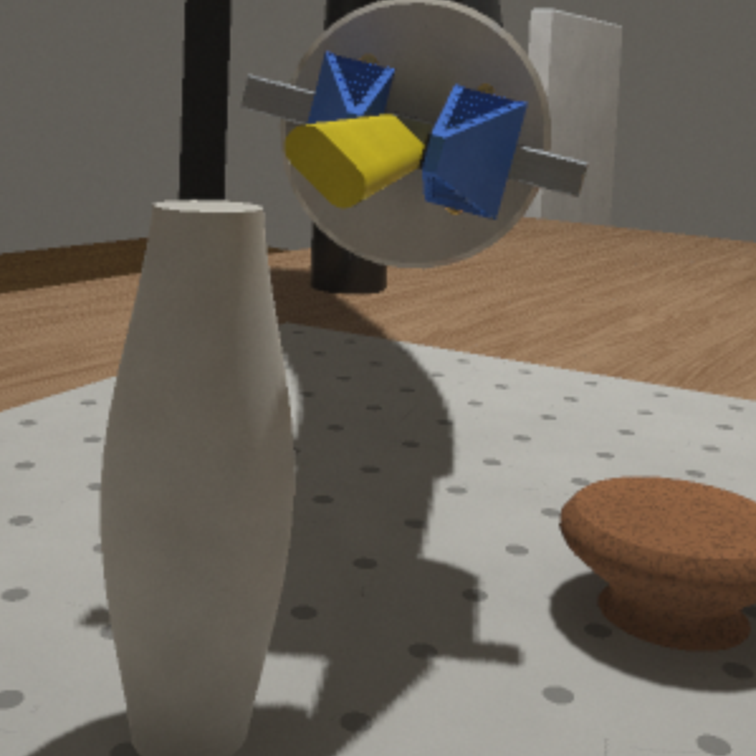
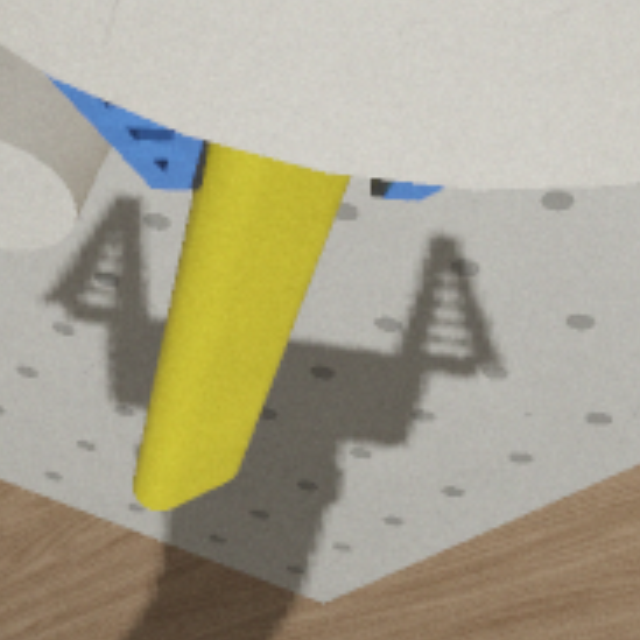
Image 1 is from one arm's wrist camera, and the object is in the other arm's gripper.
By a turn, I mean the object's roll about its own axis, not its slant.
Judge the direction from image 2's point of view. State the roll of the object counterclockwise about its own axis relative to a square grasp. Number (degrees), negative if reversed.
30

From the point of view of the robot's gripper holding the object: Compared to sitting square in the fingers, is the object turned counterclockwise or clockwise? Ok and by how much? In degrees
counterclockwise, 30°
